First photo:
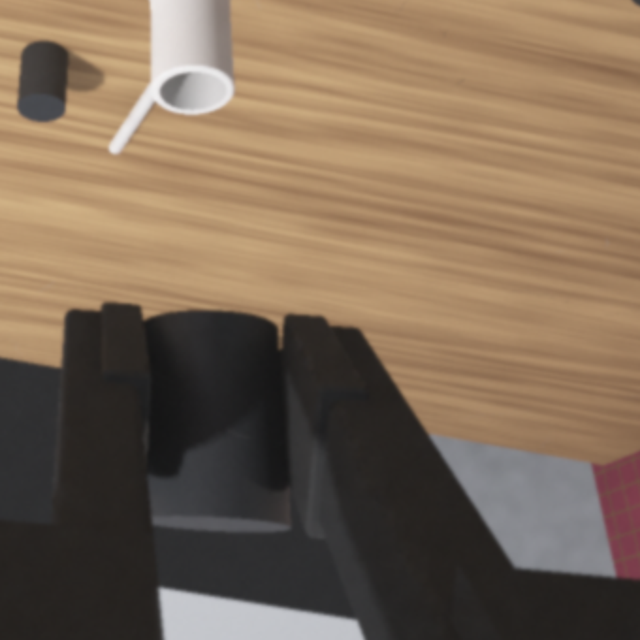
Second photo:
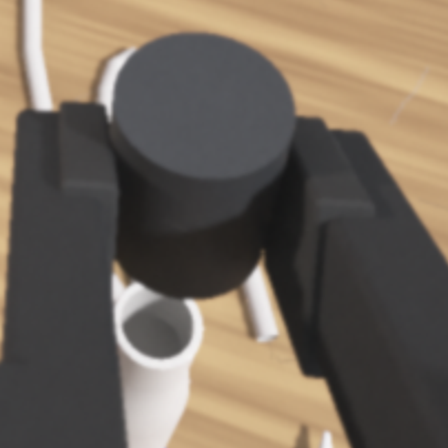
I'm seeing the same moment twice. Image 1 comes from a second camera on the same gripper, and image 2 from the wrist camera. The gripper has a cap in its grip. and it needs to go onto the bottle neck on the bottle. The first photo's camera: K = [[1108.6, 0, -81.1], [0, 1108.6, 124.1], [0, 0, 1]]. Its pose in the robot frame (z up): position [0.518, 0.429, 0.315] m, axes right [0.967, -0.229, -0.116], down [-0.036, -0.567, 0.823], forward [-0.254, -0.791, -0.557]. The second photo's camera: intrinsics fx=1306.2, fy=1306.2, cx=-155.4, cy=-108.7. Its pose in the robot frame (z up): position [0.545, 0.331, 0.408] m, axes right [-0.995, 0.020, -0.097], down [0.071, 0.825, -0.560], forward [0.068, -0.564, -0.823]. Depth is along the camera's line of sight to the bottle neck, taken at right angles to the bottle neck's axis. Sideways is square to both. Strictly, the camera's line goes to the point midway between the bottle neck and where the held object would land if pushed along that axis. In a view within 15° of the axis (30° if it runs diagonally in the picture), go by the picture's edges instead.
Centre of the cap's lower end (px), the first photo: (207, 326)
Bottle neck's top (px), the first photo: (192, 91)
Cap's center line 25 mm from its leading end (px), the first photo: (213, 505)
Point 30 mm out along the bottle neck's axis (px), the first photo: (196, 247)
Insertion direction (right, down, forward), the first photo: [0.12, -0.82, 0.56]
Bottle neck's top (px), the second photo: (157, 322)
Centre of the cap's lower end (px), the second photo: (182, 228)
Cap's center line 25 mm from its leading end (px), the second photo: (200, 114)
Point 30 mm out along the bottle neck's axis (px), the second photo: (179, 258)
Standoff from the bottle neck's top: 43 mm
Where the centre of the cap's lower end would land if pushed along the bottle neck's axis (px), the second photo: (149, 326)
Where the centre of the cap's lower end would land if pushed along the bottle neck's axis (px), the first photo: (200, 89)
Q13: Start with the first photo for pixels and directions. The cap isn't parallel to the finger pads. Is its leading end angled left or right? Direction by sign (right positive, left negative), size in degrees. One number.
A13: -1
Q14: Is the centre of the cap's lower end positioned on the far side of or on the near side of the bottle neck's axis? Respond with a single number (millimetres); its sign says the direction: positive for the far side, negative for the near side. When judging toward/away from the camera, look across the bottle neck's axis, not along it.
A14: -1
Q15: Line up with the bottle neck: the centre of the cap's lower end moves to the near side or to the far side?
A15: Far side
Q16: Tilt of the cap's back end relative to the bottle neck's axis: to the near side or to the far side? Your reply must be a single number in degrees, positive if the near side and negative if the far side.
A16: -10
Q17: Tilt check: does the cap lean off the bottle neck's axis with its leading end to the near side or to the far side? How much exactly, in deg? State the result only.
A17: Near side, 10°
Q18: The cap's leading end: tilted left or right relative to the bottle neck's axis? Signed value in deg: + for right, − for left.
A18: 0
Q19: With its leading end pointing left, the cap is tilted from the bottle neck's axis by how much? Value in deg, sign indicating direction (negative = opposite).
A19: 0
